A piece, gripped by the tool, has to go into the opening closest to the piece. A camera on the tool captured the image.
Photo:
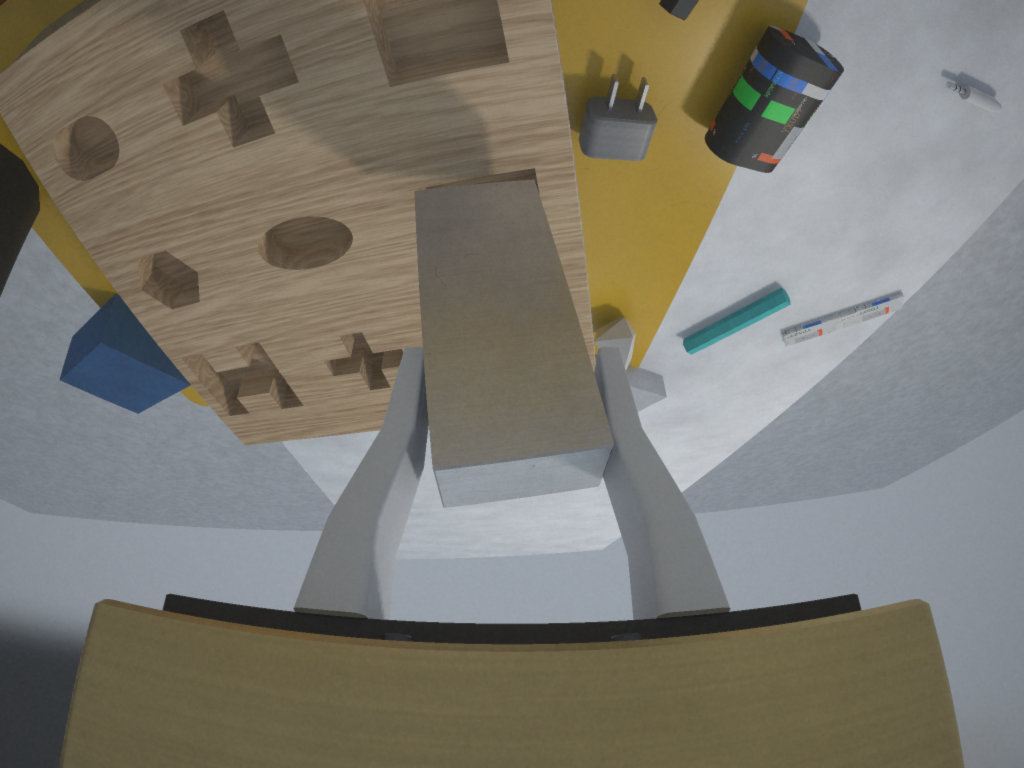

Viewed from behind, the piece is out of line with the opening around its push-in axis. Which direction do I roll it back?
Counterclockwise
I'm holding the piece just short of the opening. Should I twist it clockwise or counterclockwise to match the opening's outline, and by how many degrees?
Counterclockwise, 10 degrees.
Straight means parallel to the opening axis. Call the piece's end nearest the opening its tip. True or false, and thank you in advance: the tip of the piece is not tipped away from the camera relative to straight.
True
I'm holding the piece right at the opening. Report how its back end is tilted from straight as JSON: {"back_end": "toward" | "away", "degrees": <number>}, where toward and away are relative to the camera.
{"back_end": "away", "degrees": 5}
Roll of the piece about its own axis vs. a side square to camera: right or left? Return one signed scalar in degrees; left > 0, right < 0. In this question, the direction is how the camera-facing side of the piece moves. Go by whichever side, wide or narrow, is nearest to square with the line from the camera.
-6
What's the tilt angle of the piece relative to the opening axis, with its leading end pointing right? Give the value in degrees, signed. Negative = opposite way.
-7
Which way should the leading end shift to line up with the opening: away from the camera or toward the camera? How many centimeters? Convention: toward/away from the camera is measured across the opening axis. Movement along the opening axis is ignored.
0.71 cm away
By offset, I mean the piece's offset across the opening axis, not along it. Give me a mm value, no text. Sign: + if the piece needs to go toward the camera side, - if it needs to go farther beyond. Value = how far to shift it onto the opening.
-7.1
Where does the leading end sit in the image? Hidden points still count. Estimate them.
(475, 209)
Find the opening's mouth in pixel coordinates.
(482, 207)
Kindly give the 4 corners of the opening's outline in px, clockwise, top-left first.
(416, 189), (534, 168), (544, 226), (434, 244)
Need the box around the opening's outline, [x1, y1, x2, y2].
[416, 168, 544, 244]
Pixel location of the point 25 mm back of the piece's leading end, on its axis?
(485, 264)
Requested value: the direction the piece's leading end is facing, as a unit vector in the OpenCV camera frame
[-0.15, -0.81, 0.56]
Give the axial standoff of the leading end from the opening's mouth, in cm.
1.29
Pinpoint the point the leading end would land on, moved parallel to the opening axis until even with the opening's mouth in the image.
(476, 188)
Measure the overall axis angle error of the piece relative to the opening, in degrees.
9
